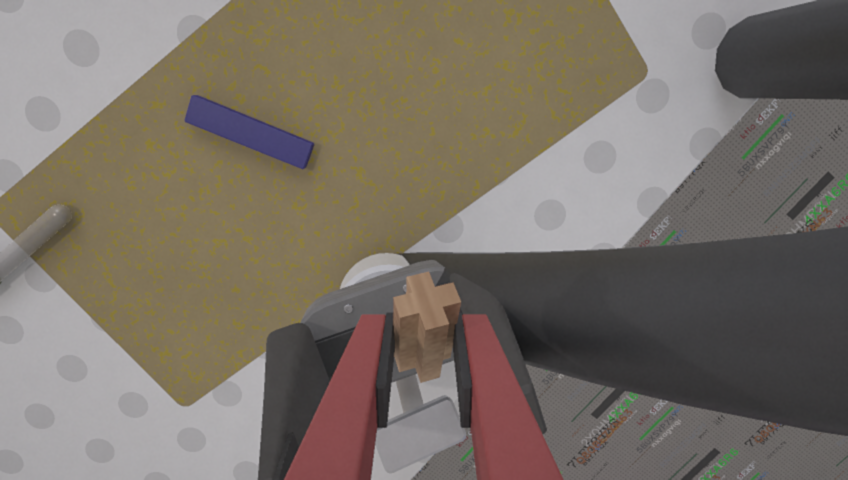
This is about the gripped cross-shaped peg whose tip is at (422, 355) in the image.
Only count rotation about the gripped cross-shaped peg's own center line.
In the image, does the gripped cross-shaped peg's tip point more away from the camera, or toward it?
Away

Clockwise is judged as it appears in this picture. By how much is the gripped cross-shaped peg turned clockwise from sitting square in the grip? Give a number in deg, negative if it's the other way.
-18
